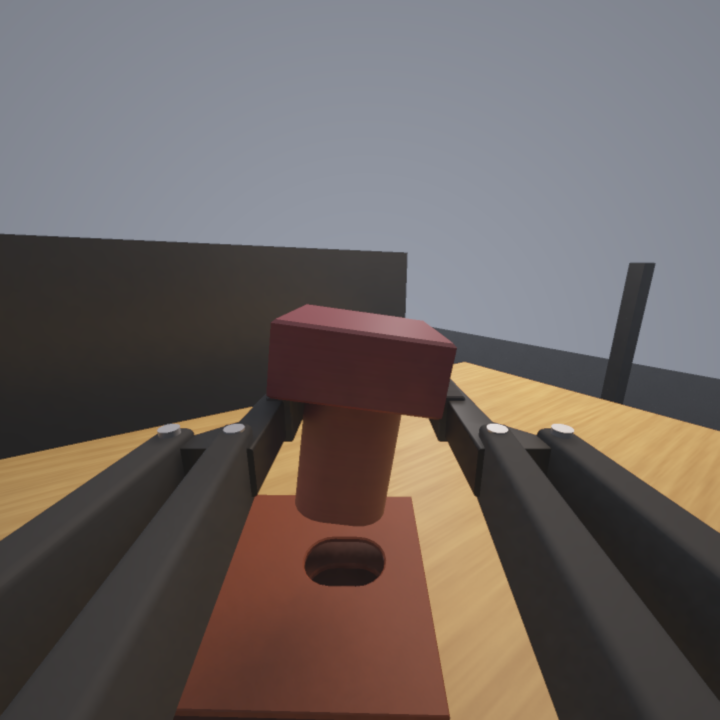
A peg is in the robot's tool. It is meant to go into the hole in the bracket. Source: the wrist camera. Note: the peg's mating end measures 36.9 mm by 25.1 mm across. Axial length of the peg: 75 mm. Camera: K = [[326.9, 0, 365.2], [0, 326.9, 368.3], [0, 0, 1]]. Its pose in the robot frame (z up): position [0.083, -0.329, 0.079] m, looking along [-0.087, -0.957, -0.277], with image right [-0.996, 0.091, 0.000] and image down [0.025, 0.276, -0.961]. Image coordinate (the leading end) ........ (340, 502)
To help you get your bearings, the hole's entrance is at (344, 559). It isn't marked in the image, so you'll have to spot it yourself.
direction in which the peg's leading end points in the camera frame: [-0.14, 0.95, 0.27]
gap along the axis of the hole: 44.6 mm

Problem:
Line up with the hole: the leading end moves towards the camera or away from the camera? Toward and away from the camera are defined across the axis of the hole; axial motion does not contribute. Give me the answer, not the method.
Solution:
away

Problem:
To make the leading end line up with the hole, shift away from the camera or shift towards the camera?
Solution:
away

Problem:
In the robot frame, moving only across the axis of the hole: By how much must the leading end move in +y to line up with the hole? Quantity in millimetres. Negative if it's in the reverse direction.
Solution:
-14.3

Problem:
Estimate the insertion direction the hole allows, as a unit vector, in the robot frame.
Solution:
[0.00, 0.00, -1.00]

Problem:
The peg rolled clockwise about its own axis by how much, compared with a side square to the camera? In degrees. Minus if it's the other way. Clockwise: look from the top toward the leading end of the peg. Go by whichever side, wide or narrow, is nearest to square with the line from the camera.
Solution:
-1
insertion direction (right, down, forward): [0.00, 0.96, 0.28]
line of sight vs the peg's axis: 52°

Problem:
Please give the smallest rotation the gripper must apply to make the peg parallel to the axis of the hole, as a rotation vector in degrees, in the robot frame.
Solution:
[0, 8, 0]
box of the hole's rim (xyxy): [304, 537, 384, 585]
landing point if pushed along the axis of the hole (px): (342, 586)

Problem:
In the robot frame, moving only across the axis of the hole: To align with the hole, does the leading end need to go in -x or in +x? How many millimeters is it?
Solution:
-x, 1.4 mm
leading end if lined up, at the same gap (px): (342, 481)
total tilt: 8°
